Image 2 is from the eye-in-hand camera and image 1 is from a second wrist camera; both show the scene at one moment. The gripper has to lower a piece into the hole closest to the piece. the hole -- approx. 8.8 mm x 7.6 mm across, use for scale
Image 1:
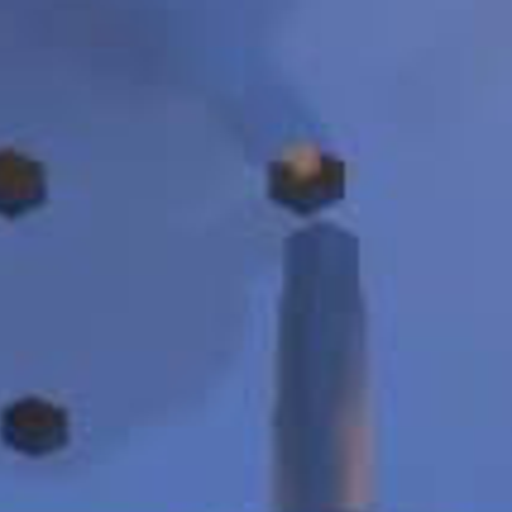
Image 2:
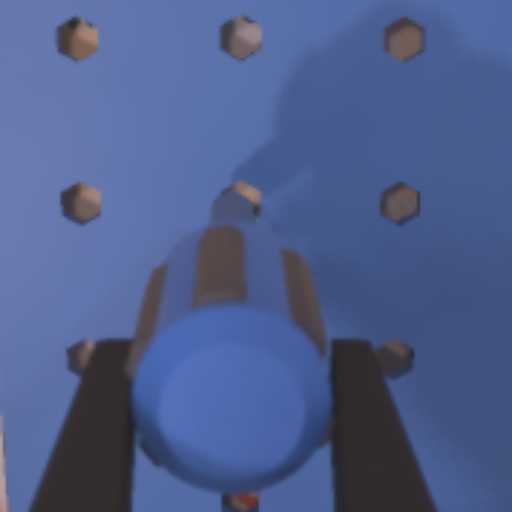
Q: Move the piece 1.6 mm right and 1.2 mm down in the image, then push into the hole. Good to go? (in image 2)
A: Yes. It's already straight, so go ahead.

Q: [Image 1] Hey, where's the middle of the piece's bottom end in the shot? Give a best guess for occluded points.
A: [321, 252]

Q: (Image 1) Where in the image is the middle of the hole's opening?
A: [306, 180]

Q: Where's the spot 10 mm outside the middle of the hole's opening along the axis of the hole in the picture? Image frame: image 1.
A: [305, 229]

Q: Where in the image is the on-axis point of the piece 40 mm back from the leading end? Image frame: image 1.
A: [321, 504]

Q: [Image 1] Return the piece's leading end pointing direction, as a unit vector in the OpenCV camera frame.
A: [0.00, -0.66, 0.75]

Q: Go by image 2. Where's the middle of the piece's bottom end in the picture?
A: [232, 210]

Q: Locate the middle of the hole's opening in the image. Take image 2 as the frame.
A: [240, 203]

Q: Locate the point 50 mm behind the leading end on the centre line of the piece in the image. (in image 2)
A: [232, 288]

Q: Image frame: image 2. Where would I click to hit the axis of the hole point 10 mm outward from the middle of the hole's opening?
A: [241, 214]

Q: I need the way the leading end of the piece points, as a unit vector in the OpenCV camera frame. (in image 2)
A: [0.00, -0.29, 0.96]

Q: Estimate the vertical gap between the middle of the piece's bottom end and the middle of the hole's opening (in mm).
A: 12.2 mm

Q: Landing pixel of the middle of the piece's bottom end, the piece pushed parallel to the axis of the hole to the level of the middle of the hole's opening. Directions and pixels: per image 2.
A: [232, 196]

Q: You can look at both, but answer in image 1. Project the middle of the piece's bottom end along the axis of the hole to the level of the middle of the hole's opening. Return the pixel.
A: [321, 191]

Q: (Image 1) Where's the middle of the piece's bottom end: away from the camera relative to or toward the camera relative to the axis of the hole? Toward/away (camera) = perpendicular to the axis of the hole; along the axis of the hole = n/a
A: away

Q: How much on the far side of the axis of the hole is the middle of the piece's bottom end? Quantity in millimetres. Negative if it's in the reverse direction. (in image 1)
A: 1.2
